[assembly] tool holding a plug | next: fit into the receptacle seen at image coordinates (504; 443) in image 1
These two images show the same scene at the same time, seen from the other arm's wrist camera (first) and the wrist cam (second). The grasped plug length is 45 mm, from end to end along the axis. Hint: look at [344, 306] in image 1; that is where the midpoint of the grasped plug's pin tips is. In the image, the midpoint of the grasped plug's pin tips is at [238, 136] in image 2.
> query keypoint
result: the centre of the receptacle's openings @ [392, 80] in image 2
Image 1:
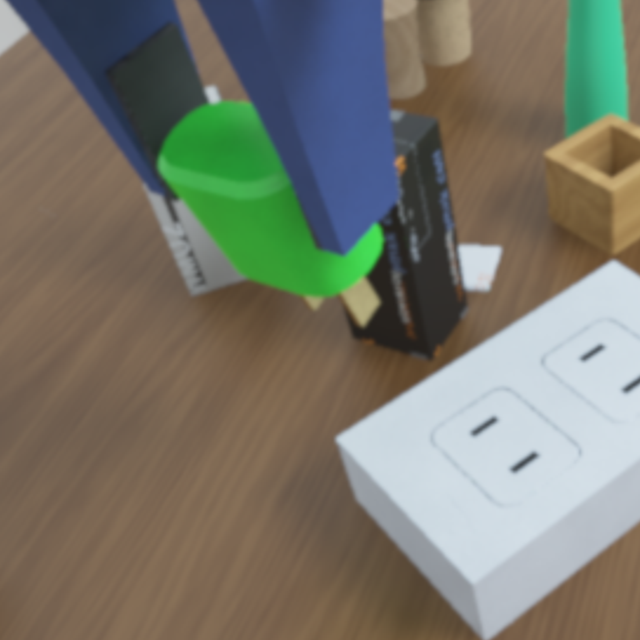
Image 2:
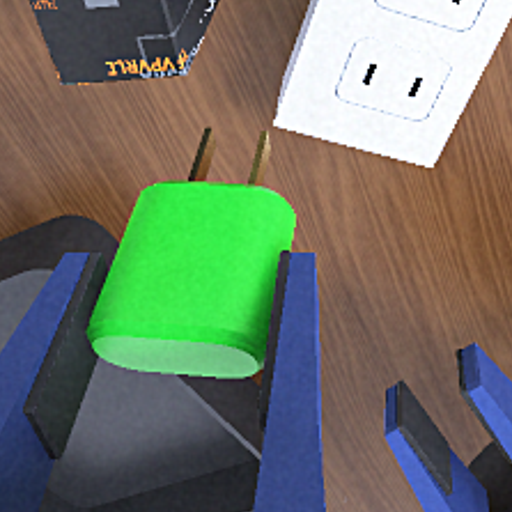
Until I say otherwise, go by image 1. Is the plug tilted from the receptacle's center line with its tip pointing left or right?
Right
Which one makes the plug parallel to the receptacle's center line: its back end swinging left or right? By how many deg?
12° right
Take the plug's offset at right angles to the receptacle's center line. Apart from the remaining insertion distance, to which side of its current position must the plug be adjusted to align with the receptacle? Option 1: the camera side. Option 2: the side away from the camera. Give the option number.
1
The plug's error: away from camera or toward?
Away from the camera.
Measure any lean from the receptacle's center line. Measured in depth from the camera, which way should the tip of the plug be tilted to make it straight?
Toward the camera
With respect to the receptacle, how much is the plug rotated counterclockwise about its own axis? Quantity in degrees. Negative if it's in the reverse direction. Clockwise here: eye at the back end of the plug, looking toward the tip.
20
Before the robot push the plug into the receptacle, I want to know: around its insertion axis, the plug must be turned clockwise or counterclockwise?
Clockwise
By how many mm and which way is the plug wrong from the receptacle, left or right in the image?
25.3 mm left
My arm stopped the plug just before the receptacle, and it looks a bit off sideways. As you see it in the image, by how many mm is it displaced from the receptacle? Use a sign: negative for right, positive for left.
+25.3 mm
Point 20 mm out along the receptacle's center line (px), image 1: [494, 375]
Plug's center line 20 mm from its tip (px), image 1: [301, 241]
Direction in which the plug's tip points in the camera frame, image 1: [0.30, 0.55, 0.78]
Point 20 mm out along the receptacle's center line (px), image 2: [395, 132]
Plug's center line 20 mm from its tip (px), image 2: [215, 219]
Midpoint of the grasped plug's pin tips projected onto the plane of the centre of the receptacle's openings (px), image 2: [254, 78]
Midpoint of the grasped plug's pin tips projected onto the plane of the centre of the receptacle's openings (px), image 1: [366, 382]
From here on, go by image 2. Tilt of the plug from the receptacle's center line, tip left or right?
Right
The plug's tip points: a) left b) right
b
